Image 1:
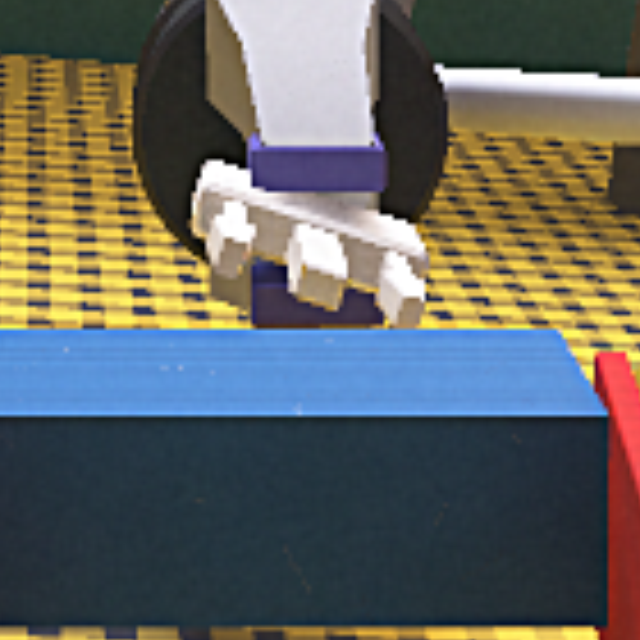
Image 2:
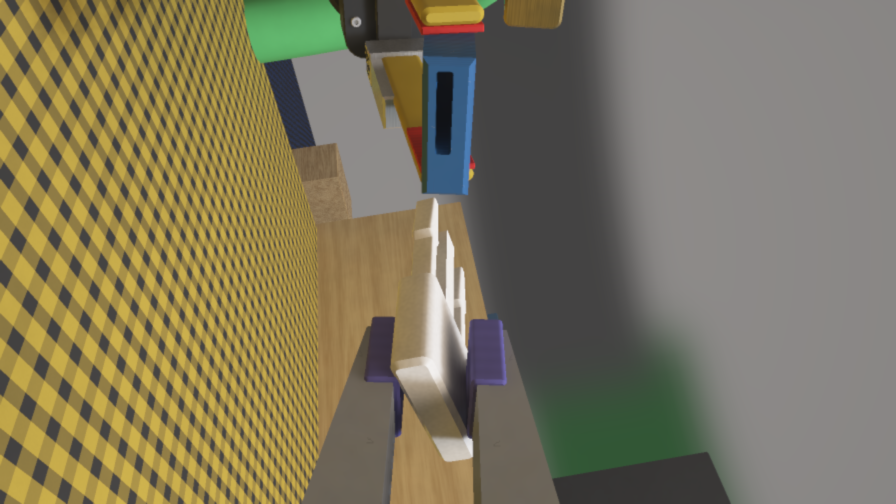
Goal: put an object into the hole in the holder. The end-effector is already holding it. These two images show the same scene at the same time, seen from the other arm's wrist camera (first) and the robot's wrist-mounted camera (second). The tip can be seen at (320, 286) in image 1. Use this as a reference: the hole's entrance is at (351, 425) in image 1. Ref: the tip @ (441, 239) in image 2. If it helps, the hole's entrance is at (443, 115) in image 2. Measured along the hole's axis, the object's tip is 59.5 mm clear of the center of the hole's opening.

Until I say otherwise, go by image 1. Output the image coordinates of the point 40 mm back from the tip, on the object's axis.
(307, 228)

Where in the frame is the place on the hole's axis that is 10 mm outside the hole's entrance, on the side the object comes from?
(348, 396)

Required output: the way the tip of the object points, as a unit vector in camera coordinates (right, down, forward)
[0.03, 0.08, -1.00]

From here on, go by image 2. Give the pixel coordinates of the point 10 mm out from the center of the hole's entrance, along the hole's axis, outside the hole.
(443, 130)

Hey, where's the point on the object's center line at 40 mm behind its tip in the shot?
(437, 374)

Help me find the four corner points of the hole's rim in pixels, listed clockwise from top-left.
(436, 71), (453, 71), (450, 155), (434, 154)

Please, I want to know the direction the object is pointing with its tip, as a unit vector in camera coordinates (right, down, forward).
[0.01, -0.66, 0.75]

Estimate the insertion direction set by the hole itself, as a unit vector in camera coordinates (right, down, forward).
[0.01, -0.63, 0.77]

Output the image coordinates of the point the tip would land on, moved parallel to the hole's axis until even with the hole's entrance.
(444, 120)

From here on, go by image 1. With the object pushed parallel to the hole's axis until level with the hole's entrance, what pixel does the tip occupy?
(328, 422)

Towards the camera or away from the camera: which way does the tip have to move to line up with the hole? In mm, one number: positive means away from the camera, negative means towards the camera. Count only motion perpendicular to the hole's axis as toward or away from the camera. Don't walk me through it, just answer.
0.4

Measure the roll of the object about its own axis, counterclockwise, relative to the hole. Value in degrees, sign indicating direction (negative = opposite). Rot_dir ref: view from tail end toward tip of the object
18.3

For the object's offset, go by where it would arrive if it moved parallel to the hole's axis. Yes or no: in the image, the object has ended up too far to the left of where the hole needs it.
Yes

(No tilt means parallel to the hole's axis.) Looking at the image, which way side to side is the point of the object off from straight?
Right

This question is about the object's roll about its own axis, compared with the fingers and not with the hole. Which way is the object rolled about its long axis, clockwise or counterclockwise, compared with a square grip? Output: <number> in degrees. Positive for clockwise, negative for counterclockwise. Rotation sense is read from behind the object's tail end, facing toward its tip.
-18.3

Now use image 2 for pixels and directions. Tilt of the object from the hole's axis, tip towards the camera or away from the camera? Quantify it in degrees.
Towards, 1.9°

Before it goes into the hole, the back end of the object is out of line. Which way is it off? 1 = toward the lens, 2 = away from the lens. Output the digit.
2
